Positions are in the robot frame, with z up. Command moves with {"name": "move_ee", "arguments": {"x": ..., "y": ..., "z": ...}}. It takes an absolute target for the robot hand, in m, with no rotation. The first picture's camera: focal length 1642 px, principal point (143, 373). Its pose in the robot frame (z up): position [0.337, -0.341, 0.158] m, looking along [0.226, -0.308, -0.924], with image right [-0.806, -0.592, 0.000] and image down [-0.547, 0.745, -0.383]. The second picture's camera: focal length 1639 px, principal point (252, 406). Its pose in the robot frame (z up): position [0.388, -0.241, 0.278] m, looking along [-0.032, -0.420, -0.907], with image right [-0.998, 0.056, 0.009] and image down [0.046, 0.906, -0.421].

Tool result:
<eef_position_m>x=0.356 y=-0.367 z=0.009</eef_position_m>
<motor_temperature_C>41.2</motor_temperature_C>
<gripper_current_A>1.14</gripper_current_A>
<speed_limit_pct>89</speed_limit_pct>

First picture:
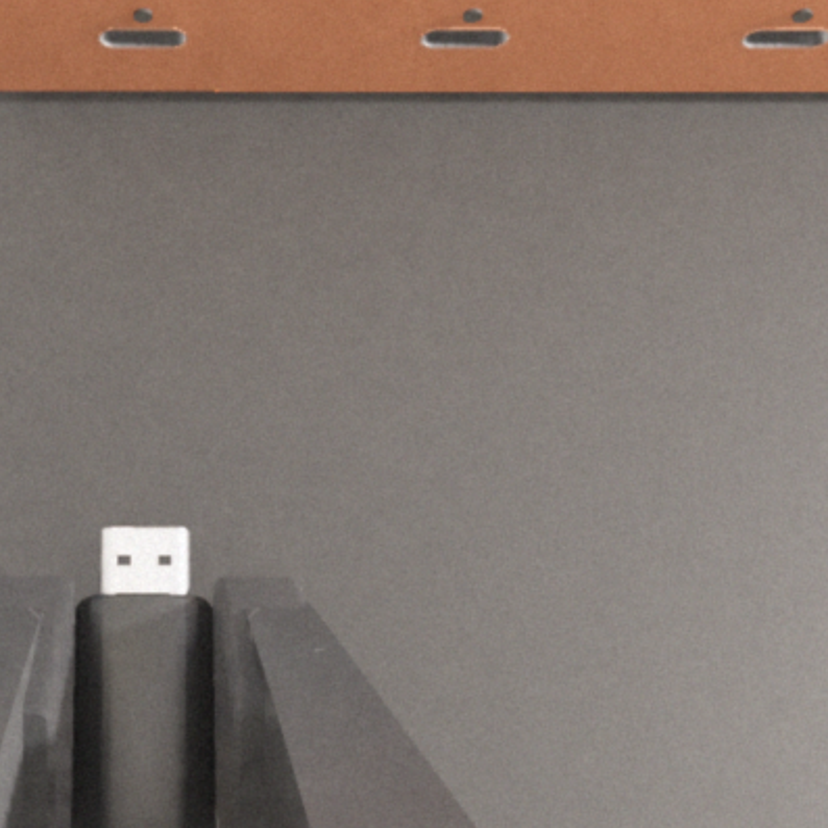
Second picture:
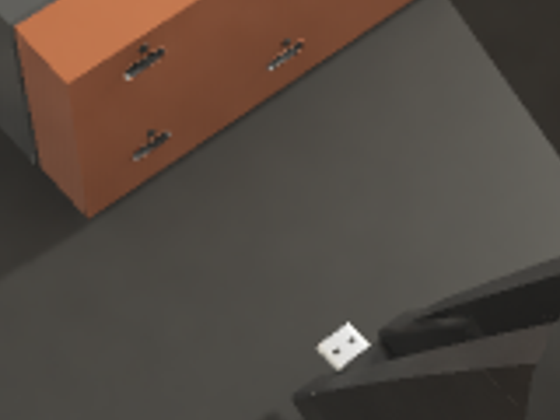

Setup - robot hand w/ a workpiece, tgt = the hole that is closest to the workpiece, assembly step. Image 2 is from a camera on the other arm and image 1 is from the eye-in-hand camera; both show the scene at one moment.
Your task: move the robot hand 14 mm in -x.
{"name": "move_ee", "arguments": {"x": 0.342, "y": -0.367, "z": 0.009}}
